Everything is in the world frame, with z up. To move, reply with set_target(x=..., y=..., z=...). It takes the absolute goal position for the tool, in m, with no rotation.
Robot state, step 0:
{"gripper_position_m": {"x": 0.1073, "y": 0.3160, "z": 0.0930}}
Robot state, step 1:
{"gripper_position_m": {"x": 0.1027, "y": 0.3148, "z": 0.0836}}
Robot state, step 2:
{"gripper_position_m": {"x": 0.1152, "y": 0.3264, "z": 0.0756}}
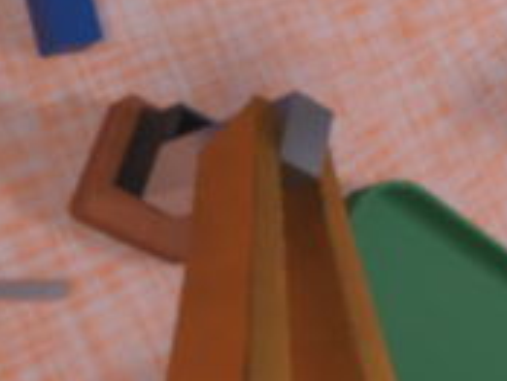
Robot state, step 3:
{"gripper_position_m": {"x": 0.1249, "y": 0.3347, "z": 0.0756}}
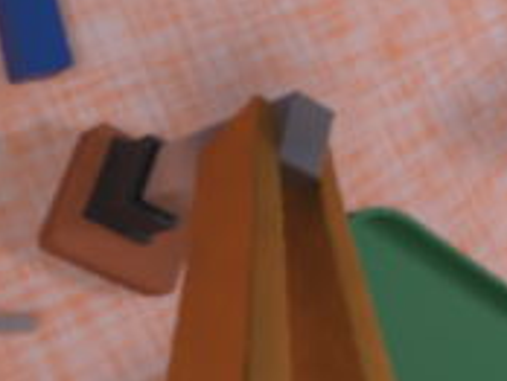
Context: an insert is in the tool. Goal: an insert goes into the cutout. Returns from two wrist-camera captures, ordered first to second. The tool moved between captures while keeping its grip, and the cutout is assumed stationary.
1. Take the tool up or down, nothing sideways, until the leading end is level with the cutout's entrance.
set_target(x=0.1249, y=0.3347, z=0.0724)
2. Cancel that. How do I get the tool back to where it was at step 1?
set_target(x=0.1027, y=0.3148, z=0.0836)
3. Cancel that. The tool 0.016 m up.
set_target(x=0.1249, y=0.3347, z=0.0916)
